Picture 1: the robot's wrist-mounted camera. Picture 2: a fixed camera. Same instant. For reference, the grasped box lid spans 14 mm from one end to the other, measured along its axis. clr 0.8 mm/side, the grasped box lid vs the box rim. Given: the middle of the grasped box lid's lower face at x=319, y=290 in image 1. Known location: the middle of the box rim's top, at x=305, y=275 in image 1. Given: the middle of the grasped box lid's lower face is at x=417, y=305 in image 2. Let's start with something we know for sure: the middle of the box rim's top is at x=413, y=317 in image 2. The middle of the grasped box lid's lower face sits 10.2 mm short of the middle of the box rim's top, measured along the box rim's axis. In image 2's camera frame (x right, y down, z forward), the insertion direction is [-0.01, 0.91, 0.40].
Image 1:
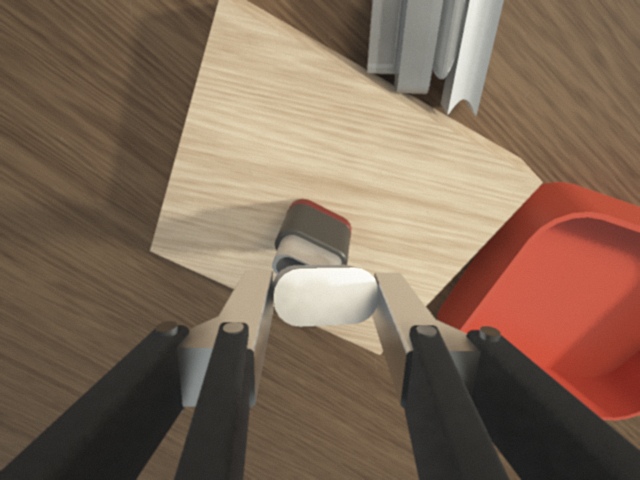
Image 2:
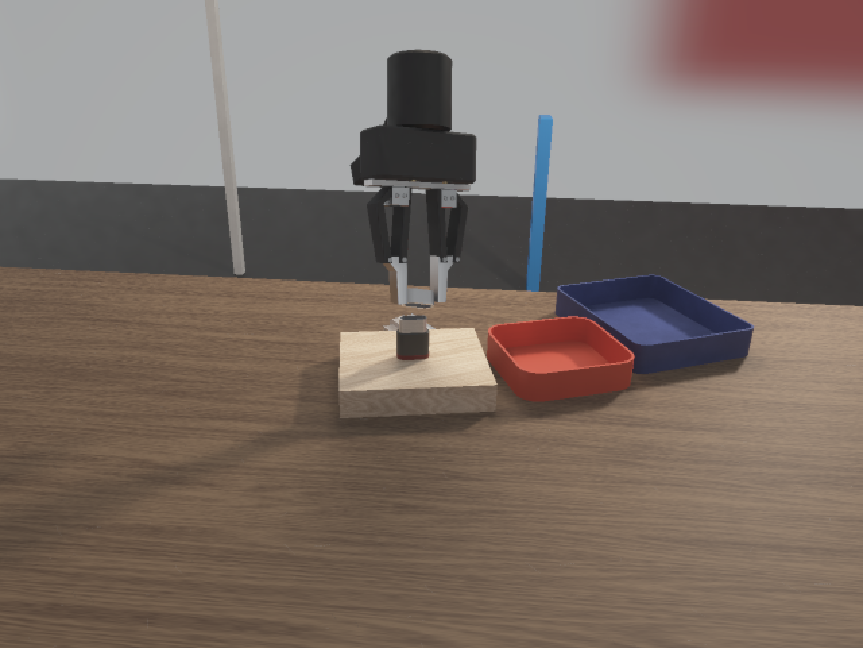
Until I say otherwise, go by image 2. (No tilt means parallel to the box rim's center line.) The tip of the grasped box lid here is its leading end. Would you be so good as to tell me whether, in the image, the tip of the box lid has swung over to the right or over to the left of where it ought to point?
It has swung 2° over to the right.

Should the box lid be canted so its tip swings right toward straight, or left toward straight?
Left

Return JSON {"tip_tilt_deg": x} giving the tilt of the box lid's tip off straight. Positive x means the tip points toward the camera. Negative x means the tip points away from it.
{"tip_tilt_deg": 36}

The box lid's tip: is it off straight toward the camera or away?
Toward, by 36°.

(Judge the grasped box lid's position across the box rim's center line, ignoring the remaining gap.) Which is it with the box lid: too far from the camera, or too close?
Too far from the camera, 5.5 mm.

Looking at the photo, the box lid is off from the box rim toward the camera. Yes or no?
No

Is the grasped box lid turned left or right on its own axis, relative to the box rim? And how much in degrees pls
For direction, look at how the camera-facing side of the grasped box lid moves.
right, 25°
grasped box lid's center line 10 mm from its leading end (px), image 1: x=325, y=294
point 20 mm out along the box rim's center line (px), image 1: x=295, y=312
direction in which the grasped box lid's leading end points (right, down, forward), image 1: [-0.18, -0.01, 0.98]
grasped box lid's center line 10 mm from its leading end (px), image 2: x=417, y=295
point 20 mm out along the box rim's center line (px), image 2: x=413, y=298
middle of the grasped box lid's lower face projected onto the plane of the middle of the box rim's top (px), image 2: x=417, y=315
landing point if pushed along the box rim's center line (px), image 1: x=323, y=272

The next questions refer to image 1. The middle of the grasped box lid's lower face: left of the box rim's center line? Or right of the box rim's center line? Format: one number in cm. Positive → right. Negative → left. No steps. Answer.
+0.63

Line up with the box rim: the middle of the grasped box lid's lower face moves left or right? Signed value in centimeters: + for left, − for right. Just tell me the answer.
+0.63
